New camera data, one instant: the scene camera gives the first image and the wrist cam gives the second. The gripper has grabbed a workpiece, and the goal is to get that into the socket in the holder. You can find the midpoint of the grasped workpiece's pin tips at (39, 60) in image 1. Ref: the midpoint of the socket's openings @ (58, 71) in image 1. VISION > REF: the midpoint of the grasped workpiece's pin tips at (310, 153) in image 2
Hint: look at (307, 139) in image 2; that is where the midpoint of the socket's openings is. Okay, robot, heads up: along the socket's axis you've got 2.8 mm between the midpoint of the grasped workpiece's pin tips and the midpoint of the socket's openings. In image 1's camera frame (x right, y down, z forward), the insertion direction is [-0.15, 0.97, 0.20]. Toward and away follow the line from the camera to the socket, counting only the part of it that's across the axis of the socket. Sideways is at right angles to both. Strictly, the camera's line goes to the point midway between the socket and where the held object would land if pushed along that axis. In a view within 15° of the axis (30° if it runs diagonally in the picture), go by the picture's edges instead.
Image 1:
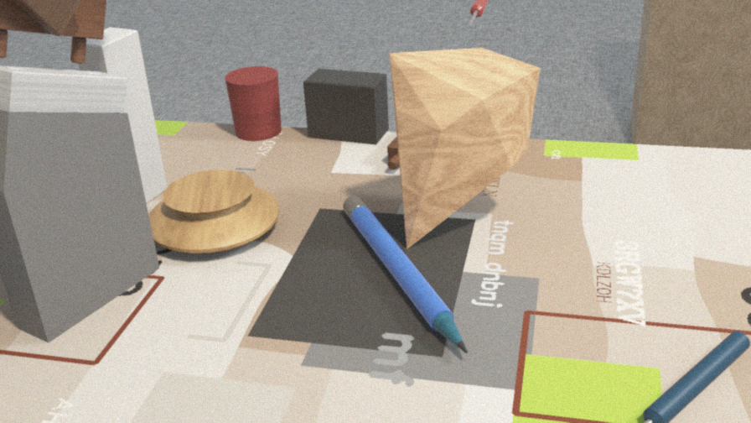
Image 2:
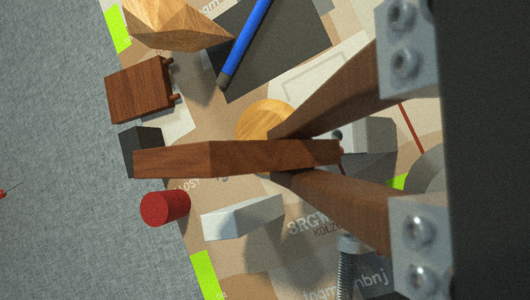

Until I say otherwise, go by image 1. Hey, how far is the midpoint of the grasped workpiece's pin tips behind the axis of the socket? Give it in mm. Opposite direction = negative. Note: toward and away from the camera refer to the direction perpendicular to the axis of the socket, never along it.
4

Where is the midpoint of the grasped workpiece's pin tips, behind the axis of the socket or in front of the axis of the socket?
Behind

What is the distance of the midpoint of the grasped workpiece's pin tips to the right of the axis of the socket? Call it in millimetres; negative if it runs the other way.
-6

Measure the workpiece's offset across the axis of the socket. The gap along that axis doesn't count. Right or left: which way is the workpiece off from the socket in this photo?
It's off to the left.

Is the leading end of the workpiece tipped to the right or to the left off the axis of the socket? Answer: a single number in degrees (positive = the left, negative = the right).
0

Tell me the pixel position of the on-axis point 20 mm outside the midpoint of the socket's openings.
(63, 13)

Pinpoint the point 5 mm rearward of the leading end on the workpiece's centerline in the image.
(40, 45)

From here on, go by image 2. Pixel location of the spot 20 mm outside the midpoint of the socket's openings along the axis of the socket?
(280, 140)

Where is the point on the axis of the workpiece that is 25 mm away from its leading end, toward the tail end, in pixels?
(274, 155)

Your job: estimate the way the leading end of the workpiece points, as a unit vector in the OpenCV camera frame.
[0.69, -0.03, 0.72]

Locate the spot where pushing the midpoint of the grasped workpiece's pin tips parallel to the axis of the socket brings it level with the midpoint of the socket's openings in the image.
(313, 153)

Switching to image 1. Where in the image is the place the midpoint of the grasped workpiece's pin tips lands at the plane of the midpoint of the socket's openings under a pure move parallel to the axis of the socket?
(39, 68)
